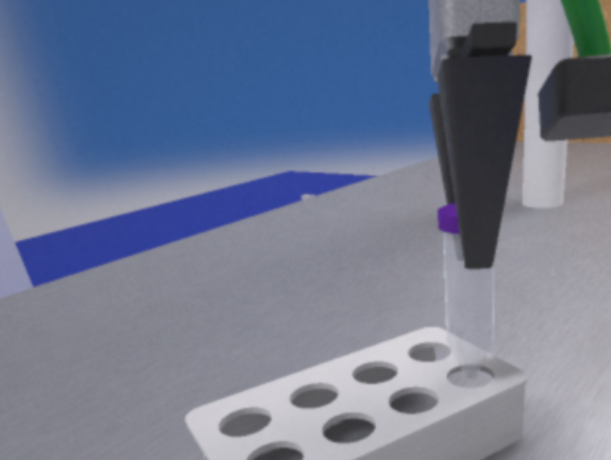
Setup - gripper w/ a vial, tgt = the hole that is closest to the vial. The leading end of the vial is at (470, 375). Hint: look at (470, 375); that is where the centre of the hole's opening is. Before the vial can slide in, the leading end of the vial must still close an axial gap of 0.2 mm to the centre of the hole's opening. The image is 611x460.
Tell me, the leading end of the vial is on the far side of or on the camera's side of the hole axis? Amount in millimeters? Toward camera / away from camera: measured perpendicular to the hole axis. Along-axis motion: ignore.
camera's side, 0.2 mm
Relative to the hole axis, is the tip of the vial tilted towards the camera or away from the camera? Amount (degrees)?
0°
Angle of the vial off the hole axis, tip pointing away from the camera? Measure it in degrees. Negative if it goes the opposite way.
0
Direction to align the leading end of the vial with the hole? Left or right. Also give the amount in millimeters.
0.0 mm
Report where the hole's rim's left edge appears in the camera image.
(446, 375)
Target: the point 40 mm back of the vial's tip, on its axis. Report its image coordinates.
(469, 289)
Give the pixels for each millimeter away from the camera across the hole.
1.1
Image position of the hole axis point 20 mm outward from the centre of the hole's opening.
(470, 334)
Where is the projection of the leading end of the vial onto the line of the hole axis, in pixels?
(470, 375)
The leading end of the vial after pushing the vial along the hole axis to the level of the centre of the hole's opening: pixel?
(470, 375)
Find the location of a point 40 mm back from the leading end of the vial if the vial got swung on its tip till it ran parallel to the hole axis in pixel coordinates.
(469, 289)
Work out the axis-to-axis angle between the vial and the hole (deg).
0°
